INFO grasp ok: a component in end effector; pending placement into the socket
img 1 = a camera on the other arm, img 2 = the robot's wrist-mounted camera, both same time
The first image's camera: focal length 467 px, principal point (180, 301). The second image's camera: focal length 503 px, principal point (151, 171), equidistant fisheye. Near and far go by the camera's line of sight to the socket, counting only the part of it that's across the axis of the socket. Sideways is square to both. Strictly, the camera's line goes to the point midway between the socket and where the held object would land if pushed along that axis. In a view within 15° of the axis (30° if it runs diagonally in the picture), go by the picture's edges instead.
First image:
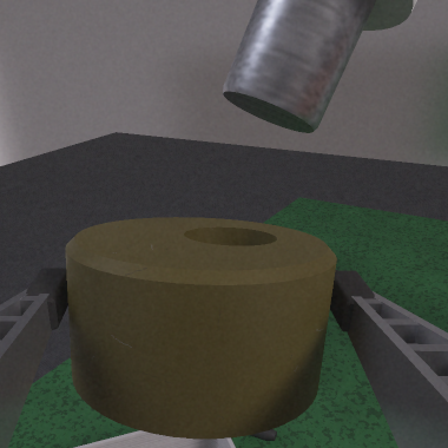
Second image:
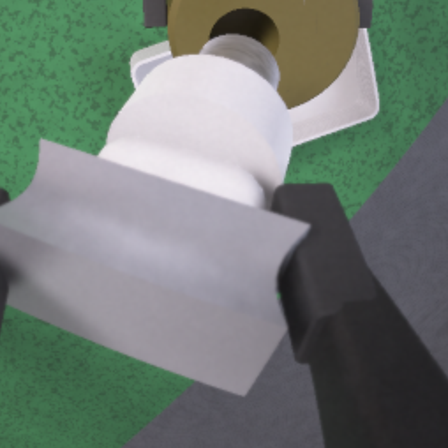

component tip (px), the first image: (267, 113)
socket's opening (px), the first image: (230, 235)
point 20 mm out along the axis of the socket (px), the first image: (236, 140)
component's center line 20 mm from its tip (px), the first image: (313, 6)
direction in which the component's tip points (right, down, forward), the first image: [-0.38, 0.89, 0.25]
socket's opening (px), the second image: (244, 41)
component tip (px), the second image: (238, 71)
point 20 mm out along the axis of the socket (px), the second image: (256, 73)
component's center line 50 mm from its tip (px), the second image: (167, 219)
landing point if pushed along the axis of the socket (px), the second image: (225, 30)
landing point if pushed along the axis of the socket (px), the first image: (257, 239)
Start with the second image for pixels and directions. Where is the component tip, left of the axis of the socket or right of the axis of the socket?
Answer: left
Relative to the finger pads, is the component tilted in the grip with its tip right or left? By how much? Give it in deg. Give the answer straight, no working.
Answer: right, 22 degrees
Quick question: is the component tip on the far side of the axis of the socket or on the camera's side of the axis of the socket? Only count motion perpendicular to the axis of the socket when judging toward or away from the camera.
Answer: camera's side
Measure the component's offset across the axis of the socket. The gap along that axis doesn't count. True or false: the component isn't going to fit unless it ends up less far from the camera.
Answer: False
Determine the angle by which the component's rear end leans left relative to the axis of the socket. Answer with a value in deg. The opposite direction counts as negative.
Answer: 21
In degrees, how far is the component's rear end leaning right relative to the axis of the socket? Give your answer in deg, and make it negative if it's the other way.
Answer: -21
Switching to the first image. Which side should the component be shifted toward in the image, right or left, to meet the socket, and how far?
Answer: Left, 5.9 mm
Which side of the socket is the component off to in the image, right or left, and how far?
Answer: Right, 5.9 mm
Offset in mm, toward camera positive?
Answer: 2.6 mm
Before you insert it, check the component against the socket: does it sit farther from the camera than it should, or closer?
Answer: Closer
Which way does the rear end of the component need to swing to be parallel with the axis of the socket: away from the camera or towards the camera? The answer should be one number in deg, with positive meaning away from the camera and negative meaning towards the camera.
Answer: -7
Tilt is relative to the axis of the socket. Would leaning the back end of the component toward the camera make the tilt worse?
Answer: No
